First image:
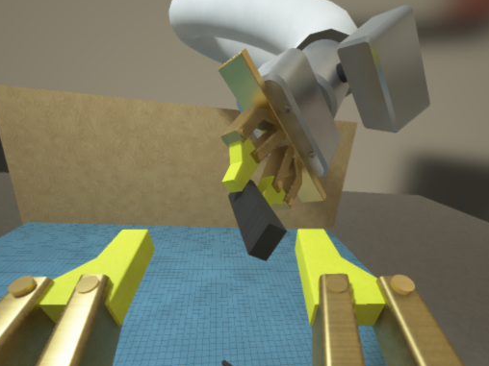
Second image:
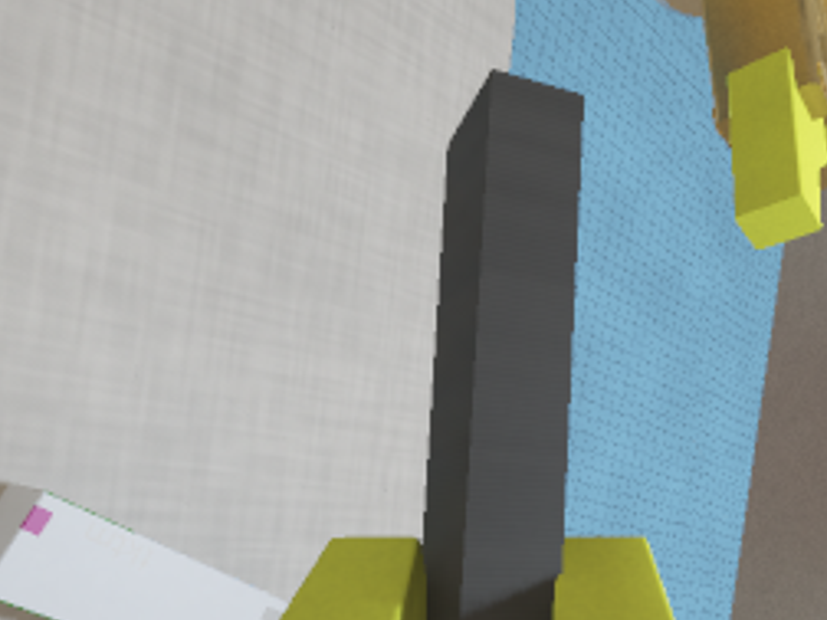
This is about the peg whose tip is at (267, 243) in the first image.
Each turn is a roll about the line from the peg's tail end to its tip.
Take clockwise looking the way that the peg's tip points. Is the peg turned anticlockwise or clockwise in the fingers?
clockwise

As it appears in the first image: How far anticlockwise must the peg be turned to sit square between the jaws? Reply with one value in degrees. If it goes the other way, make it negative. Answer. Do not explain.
-24

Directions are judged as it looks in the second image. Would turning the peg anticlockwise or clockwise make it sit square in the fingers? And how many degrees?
anticlockwise, 24°

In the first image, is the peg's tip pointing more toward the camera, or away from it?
toward
